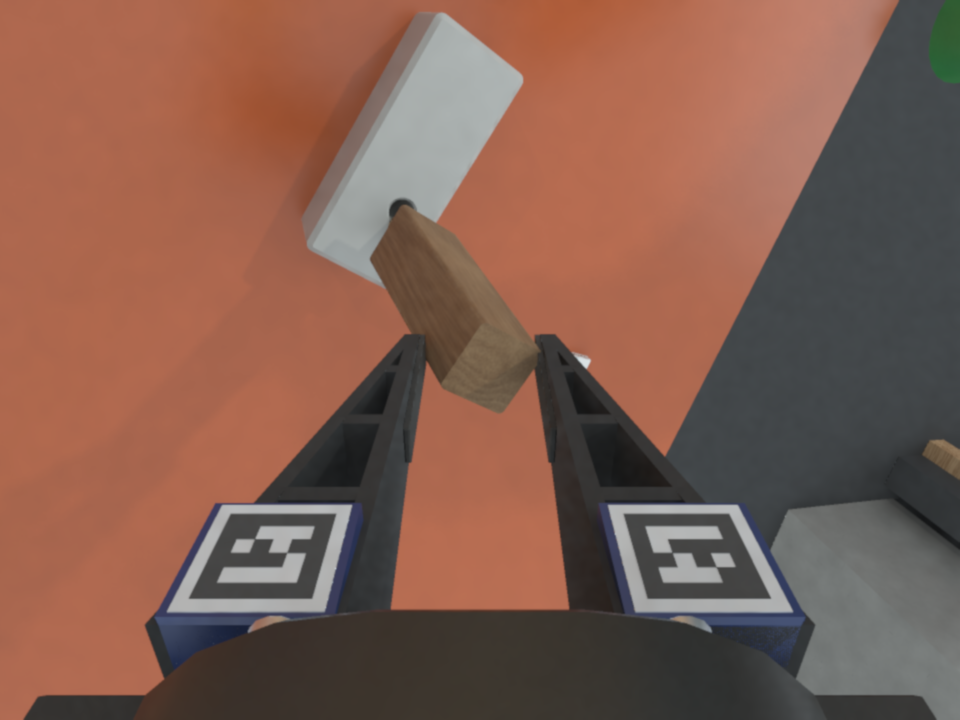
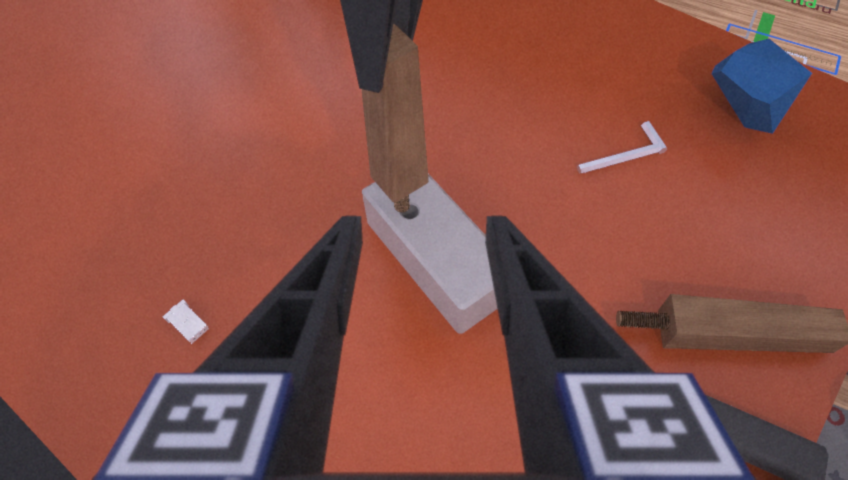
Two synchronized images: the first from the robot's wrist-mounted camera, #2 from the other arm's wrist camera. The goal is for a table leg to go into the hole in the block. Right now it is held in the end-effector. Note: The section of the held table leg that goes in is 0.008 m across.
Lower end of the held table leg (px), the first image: (399, 226)
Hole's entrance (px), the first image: (402, 212)
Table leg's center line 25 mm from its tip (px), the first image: (414, 250)
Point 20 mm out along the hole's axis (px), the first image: (414, 230)
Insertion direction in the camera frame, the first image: [-0.29, -0.46, 0.84]
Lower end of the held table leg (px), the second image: (402, 206)
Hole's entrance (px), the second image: (409, 210)
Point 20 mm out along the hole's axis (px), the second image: (407, 186)
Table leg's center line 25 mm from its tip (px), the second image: (399, 175)
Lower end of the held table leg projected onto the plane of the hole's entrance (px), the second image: (402, 206)
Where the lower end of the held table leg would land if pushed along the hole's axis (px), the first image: (399, 226)
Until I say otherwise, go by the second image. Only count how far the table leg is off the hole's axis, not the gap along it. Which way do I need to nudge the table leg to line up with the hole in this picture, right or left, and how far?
Right, 4 mm
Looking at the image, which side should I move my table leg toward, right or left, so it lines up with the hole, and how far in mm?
Right, 4 mm
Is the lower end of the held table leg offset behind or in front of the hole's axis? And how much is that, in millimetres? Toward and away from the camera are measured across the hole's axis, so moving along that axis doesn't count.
3 mm behind
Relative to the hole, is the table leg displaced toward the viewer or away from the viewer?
Away from the viewer
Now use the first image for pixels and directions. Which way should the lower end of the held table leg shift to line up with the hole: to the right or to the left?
Right
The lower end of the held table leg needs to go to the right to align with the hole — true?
Yes
